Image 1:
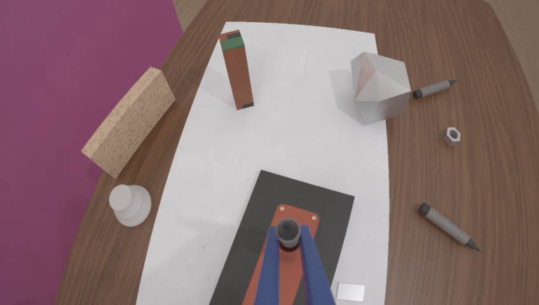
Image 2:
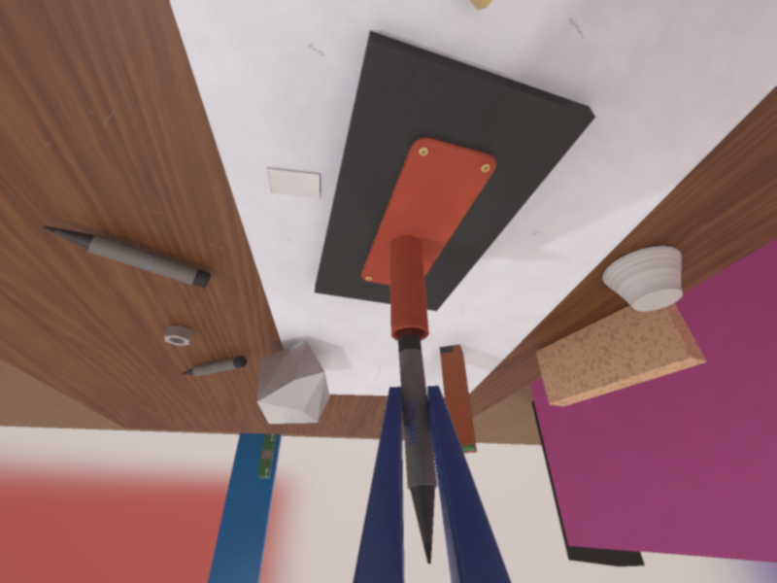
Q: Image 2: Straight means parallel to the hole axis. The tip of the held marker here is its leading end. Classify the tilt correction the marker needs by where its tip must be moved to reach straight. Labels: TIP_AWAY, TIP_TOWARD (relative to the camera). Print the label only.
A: TIP_TOWARD
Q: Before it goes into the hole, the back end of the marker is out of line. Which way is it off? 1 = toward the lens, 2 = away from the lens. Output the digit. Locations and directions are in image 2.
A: 1
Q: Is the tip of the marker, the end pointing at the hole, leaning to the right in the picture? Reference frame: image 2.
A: No
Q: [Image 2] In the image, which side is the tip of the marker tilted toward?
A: Left
